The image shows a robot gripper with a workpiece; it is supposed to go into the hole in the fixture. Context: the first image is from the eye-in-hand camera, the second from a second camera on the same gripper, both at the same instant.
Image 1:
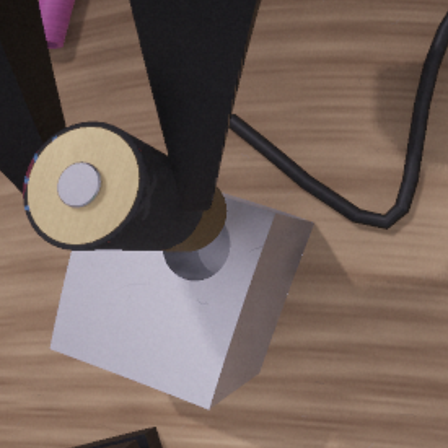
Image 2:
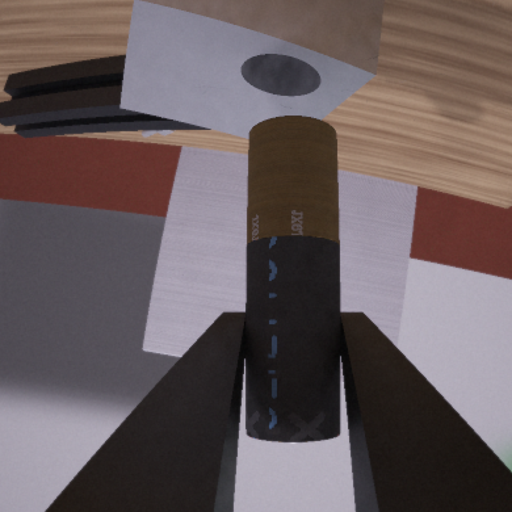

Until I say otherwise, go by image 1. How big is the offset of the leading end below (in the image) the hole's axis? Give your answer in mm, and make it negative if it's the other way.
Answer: -9.1

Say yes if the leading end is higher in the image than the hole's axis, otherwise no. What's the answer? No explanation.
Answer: Yes

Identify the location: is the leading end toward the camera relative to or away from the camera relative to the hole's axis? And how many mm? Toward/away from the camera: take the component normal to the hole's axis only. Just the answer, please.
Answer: 5.4 mm toward

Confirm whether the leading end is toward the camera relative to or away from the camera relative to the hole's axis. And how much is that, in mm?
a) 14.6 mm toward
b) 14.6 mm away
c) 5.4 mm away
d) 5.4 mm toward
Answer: d
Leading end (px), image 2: (292, 134)
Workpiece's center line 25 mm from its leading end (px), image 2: (293, 234)
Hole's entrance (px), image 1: (195, 245)

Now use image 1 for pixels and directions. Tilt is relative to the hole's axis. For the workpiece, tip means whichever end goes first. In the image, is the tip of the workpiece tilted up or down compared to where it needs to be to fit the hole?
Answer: down

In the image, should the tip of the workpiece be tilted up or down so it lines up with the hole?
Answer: up
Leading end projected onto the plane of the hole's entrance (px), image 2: (305, 63)

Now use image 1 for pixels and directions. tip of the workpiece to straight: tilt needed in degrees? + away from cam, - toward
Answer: -9°
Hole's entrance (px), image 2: (280, 76)
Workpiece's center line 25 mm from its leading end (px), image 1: (161, 205)
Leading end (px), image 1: (187, 213)
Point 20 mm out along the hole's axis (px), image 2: (267, 140)
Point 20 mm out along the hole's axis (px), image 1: (167, 246)
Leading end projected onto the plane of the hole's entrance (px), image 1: (215, 216)

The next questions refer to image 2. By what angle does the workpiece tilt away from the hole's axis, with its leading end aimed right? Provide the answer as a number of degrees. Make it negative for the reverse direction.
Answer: -9

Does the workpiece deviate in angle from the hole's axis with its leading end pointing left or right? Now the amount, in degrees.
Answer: 9° left
